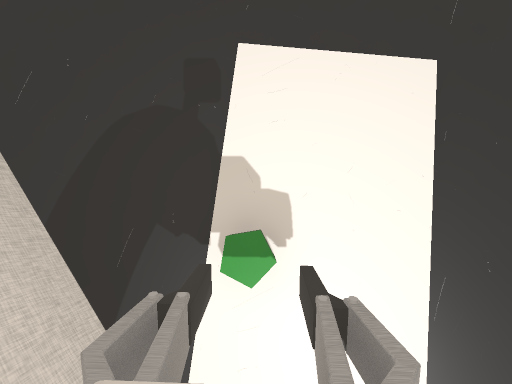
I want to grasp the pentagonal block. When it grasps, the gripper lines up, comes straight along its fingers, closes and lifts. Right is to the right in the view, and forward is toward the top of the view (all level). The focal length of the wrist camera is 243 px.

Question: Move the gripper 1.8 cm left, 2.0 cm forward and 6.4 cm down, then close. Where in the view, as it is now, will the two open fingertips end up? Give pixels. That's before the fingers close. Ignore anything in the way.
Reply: [207, 243] and [270, 244]

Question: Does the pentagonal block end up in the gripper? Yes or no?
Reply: No
